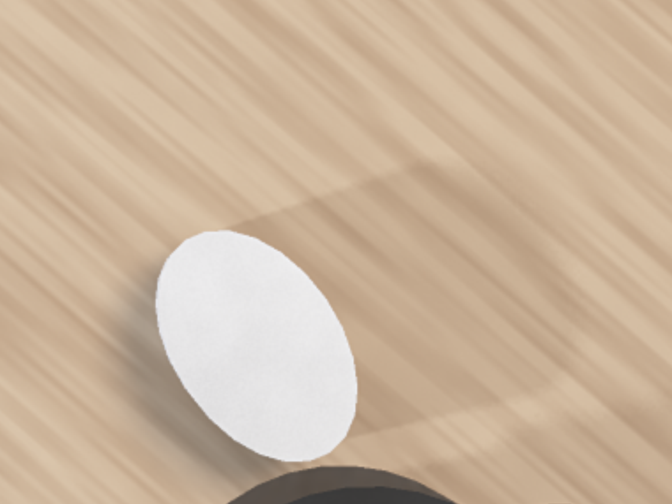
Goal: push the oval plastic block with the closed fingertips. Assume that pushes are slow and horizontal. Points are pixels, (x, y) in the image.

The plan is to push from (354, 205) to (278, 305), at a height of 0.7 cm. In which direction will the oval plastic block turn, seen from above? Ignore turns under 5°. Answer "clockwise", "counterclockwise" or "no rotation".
no rotation

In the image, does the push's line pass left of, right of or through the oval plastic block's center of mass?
Through it

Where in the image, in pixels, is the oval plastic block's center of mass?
(252, 344)

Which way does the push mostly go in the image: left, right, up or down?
down
